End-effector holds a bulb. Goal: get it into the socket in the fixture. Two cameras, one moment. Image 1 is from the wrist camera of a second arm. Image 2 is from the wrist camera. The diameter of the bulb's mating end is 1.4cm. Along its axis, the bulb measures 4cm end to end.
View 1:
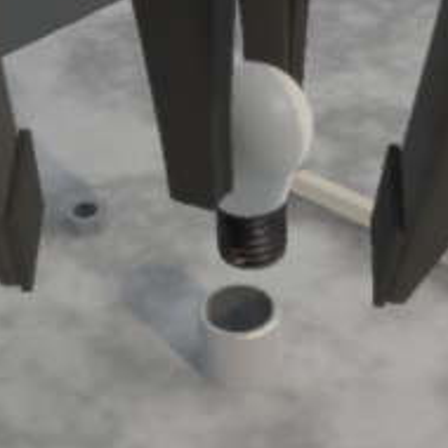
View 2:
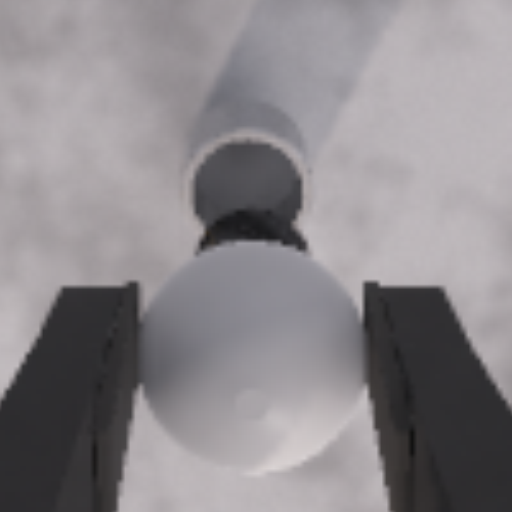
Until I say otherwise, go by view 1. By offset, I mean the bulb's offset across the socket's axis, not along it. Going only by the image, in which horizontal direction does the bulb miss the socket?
Rightward
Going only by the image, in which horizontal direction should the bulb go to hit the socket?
Leftward
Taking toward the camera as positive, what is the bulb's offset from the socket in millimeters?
1 mm
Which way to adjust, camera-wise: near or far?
Far.
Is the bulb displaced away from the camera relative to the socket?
No
